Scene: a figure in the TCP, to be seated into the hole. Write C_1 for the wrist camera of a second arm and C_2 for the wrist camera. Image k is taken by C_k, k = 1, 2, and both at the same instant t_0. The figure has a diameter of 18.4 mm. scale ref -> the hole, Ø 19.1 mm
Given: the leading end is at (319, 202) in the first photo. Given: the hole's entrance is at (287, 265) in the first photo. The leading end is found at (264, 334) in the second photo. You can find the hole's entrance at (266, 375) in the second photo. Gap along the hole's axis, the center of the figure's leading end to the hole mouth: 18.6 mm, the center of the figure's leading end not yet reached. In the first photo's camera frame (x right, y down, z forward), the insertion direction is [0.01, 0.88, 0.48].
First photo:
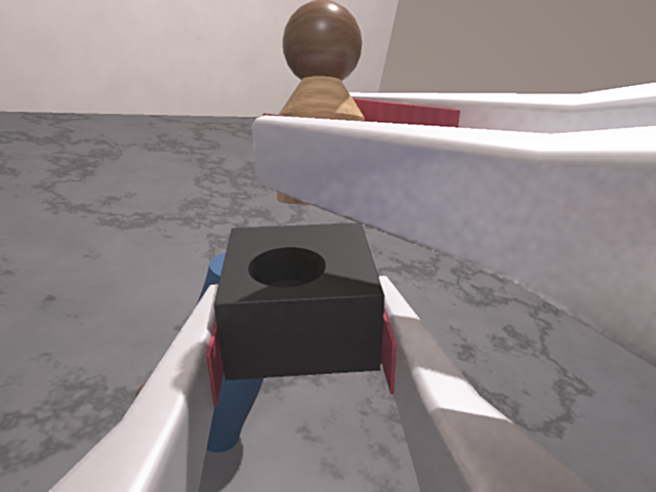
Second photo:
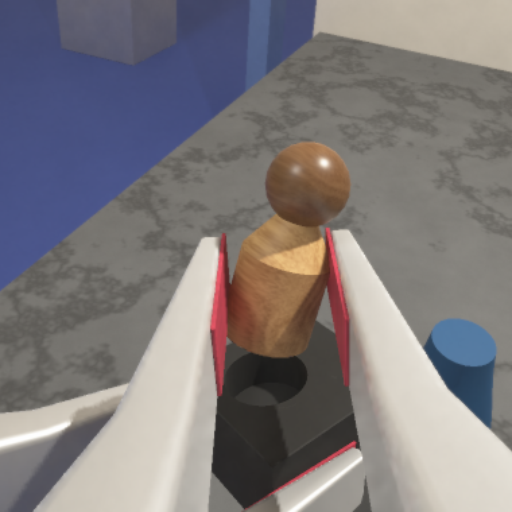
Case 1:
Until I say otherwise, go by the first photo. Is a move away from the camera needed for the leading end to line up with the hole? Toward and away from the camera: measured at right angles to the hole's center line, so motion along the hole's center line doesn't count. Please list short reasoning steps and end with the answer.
The first photo: leading end at (319, 202), hole at (287, 265)
The second photo: leading end at (264, 334), hole at (266, 375)
Let g be the gap along the axis, d the offset away from the first photo's camera, and s the offset to the right in the first photo
s ≈ 7.9 mm
In the first photo it looks 13.2 mm out along the axis: 0.86 g + 0.51 d - 0.02 s = 13.2
In the second photo it looks 0.1 mm across the axis (right is positive): 0.84 d + 0.55 s = 0.1
Solving: g = 18.5 mm, d = -5.1 mm
Answer: Yes
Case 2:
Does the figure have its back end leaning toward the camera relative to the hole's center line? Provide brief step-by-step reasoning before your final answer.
If it were straight, the figure would be seen about 67° from end-on
It's seen about 87° from end-on
Its back end leans 87 - 67 = 20° away from the camera, so its leading end points toward the camera
Answer: No
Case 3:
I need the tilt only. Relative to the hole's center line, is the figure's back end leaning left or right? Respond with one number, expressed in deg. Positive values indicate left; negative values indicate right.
-3
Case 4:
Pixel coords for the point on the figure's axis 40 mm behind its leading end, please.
(323, 6)
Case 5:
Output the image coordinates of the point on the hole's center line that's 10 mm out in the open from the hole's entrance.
(285, 229)
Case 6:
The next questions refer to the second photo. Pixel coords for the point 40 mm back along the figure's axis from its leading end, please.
(318, 148)
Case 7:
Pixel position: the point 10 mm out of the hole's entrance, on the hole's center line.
(263, 340)
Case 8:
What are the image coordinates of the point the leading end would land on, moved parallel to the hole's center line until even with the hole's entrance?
(268, 405)
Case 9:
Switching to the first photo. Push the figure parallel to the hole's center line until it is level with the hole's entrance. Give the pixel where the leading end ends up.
(320, 275)
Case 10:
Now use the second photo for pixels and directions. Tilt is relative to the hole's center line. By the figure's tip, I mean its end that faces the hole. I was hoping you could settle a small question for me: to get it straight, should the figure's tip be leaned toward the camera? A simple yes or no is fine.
No
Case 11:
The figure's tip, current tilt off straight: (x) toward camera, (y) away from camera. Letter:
x
